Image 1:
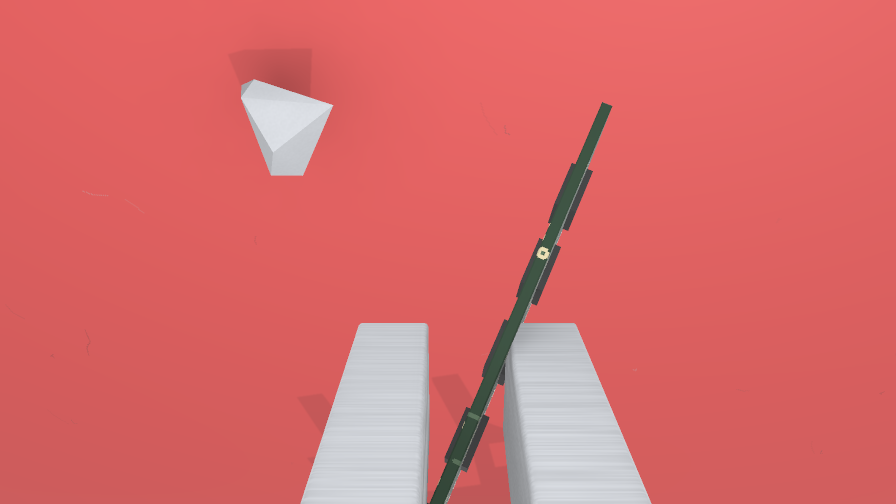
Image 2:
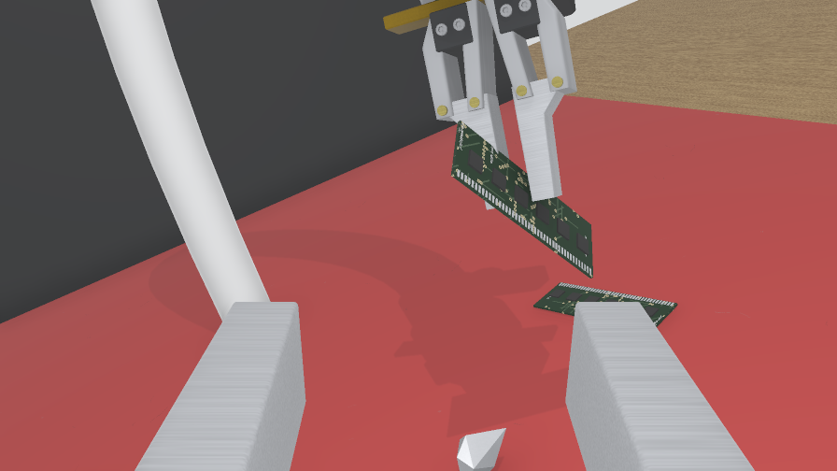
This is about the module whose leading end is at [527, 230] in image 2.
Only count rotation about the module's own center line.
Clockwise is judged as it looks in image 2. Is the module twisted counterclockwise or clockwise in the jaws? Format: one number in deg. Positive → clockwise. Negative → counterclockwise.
-24

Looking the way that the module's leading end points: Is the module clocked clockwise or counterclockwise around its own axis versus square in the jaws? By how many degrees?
24° clockwise
